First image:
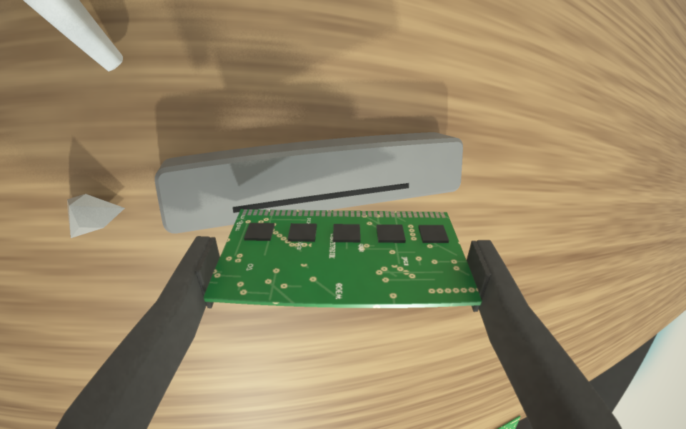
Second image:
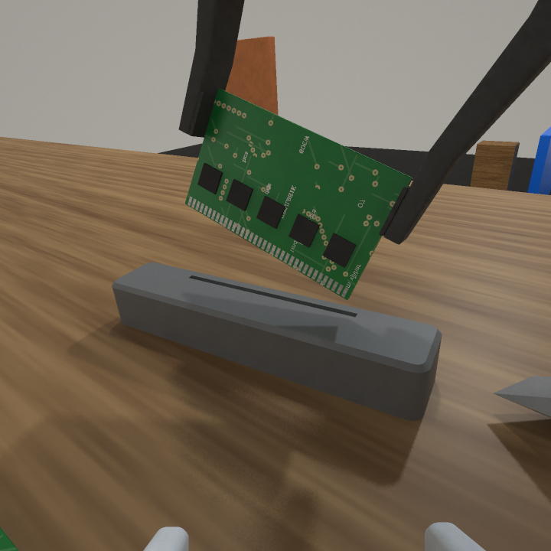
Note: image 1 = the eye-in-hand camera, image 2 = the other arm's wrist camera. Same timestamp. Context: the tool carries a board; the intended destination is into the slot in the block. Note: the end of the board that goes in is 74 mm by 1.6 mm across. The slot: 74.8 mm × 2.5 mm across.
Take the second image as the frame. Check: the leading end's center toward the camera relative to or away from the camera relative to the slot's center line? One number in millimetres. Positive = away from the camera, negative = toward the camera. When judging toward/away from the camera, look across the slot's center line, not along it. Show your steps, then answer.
The second image: leading end at (260, 248), slot at (264, 293)
The first image: leading end at (343, 212), slot at (327, 196)
Let g be the gap along the axis, d the offset away from the second image's camera, and s the offset to the right in the second image
s ≈ 0.0 mm
In the second image it looks 16.9 mm out along the axis: 0.87 g + 0.49 d = 16.9
In the first image it looks 8.0 mm out along the axis: 0.41 g + 0.9 d - 0.15 s = 8.0
Solving: g = 19.4 mm, d = 0.1 mm
Answer: +0.1
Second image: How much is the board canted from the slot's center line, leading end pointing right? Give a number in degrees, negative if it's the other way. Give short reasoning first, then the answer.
Leading end at (260, 248)
30 mm back along its center line: (291, 171)
If it were straight, that would be at (254, 165)
The difference has a component of 36.3 px right
At about 2.96 px/mm, that's 36.3 / 2.96 = 12.3 mm
Its back end leans asin(12.3 / 30) = 24° that way, so its leading end points left
Answer: -24
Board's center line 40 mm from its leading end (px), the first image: (342, 293)
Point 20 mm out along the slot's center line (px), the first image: (344, 212)
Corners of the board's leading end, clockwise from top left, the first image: (244, 209), (442, 211), (442, 215), (245, 212)
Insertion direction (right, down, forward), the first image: [-0.35, -0.32, 0.88]
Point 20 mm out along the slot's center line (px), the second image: (260, 246)
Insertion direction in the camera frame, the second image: [0.05, 0.89, 0.45]
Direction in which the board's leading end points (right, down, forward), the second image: [-0.36, 0.84, 0.41]
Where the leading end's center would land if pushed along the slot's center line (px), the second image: (264, 293)
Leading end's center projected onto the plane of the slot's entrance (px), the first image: (327, 196)
